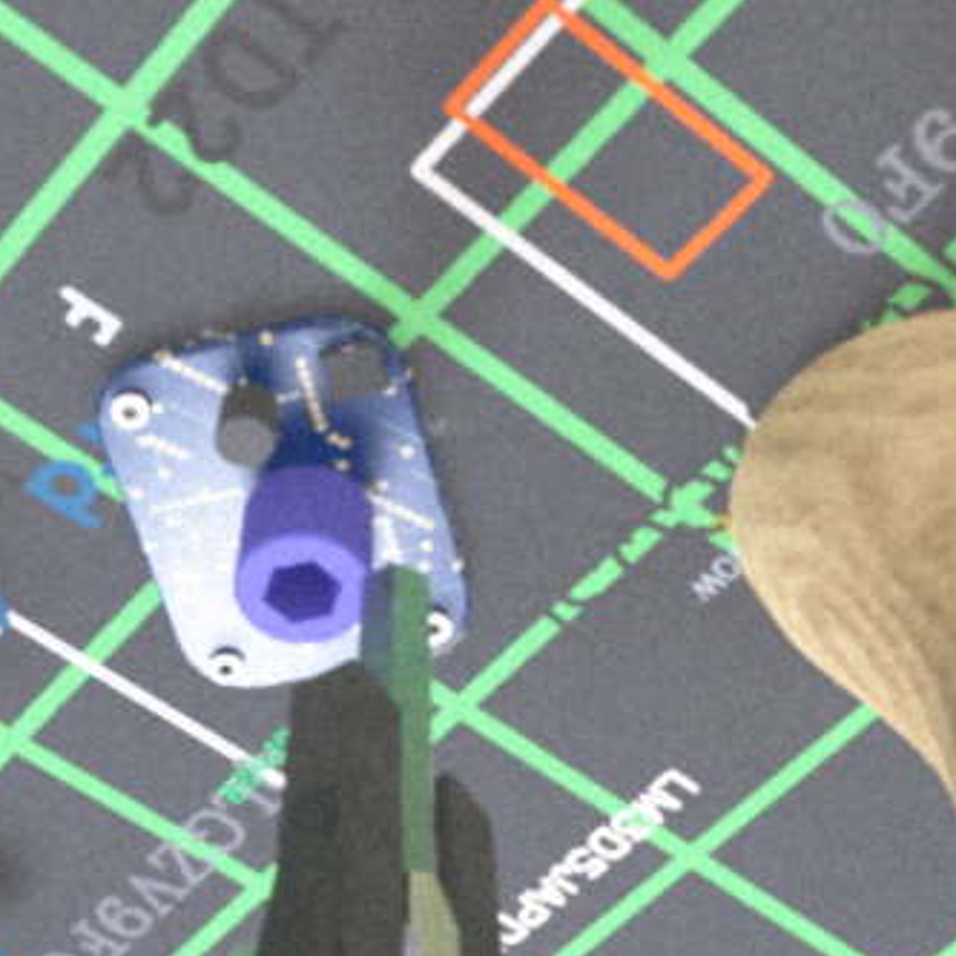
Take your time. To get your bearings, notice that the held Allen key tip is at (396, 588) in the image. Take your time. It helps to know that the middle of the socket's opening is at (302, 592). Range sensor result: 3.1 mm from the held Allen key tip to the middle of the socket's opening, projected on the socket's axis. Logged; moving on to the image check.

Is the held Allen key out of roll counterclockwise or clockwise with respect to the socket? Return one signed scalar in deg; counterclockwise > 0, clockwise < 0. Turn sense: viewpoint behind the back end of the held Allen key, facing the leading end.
18
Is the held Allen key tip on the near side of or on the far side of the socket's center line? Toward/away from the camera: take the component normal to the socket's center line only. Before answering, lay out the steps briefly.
Leading end at (396, 588), socket at (302, 592)
Gap along the axis ≈ 3.1 mm
Pushed straight in, it lands at (396, 567)
Its miss has a component of 27.7 px to the near side
Scale that way ≈ 7.2 px/mm
Offset = 27.7 / 7.2 = 3.8 mm
Answer: near side
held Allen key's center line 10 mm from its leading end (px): (394, 663)
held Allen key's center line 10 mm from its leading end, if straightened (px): (396, 665)
